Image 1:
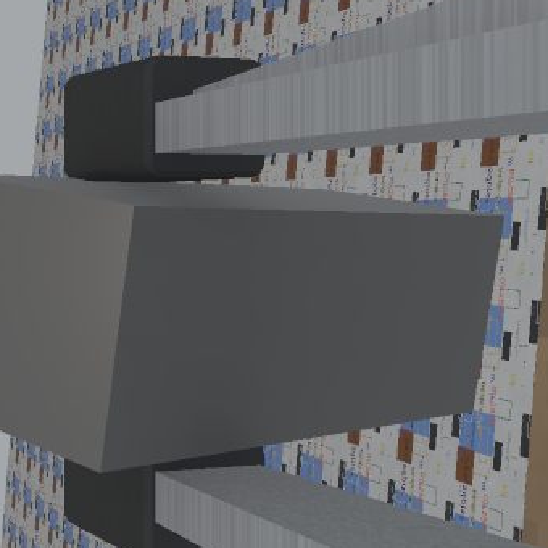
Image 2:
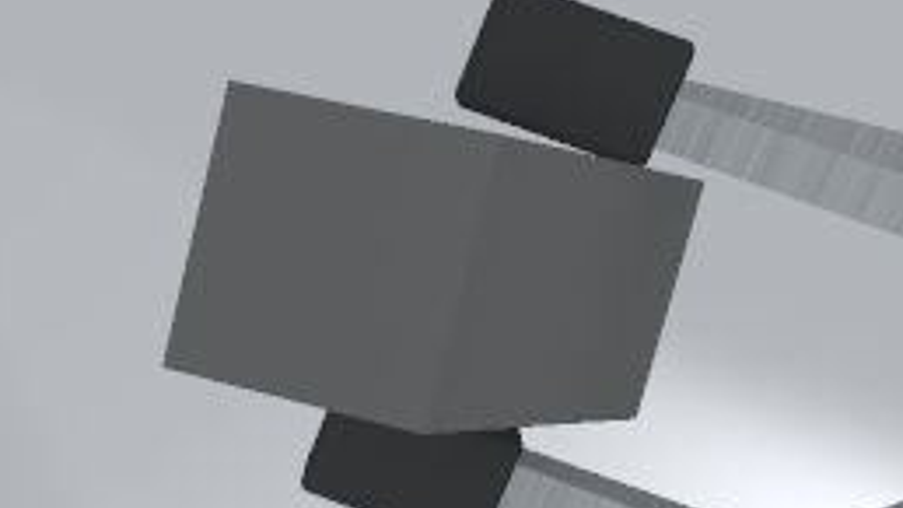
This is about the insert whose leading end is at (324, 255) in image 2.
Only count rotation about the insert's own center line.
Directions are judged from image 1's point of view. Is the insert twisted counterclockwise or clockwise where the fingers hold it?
Clockwise
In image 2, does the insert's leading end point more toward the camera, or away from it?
Toward
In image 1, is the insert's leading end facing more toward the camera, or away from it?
Away
